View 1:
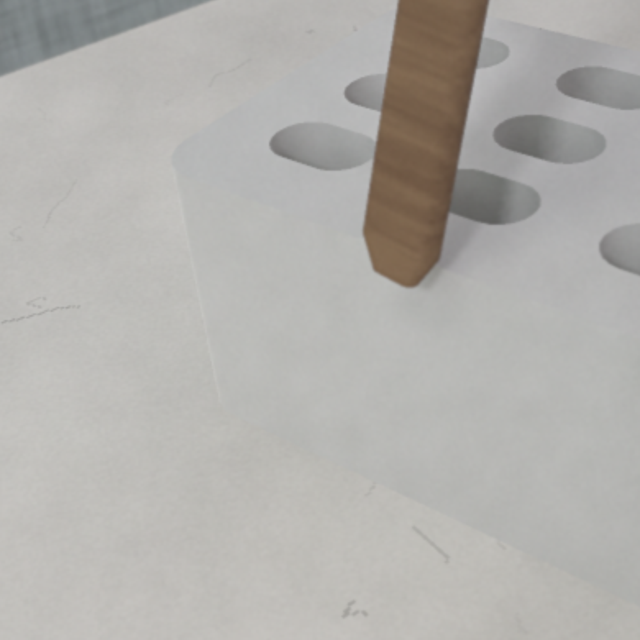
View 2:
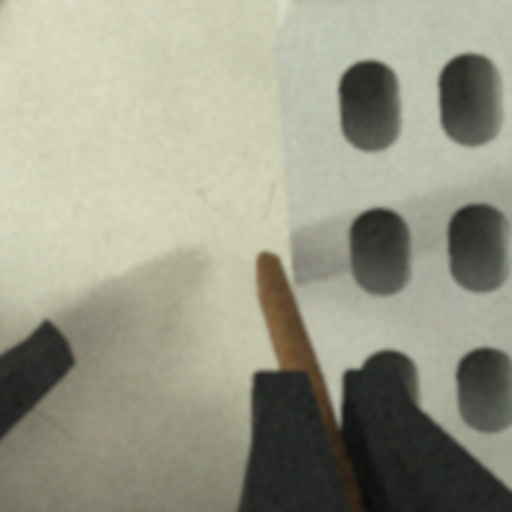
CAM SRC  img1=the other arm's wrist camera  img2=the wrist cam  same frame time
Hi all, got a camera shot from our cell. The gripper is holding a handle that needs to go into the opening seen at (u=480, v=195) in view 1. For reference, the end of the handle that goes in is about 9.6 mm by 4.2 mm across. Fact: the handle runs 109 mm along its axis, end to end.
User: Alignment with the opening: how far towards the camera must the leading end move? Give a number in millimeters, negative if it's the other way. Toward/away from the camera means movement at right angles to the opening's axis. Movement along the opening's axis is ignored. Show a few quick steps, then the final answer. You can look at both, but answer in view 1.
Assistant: View 1: leading end at (395, 275), opening at (480, 195)
View 2: leading end at (265, 266), opening at (380, 252)
Let g be the gap along the axis, d the offset away from view 1's camera, and s the offset to the right in view 1
s ≈ -10.3 mm
In view 1 it looks -8.1 mm out along the axis: 0.84 g + 0.53 d + 0.02 s = -8.1
In view 2 it looks -18.9 mm across the axis (right is positive): 0.87 d + 0.5 s = -18.9
Solving: g = 0.6 mm, d = -15.8 mm
So: -15.8
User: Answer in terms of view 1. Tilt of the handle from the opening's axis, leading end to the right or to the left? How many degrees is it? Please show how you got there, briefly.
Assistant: Leading end at (395, 275)
20 mm back along its center line: (424, 109)
If it were straight, that would be at (379, 114)
The difference has a component of 44.6 px to the right
At about 9.87 px/mm, that's 44.6 / 9.87 = 4.5 mm
Its tail end leans asin(4.5 / 20) = 13° that way, so its leading end points to the left
So: Left, 13°
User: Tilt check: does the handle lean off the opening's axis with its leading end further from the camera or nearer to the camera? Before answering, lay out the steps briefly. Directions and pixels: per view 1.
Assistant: If it were straight, the handle would be seen about 55° from end-on
It's seen about 59° from end-on
Its tail end leans 59 - 55 = 4° further from the camera, so its leading end points nearer to the camera
So: Nearer
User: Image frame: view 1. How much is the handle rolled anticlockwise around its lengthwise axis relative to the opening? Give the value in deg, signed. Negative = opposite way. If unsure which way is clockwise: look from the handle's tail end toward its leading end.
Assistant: -1
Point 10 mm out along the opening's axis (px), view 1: (476, 122)
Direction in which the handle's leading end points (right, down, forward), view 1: [-0.16, 0.85, 0.50]
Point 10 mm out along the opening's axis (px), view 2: (386, 277)
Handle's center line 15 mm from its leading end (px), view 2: (282, 317)
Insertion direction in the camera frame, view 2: [0.14, -0.15, 0.98]
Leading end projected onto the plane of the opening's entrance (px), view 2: (265, 265)
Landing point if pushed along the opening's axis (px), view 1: (396, 280)
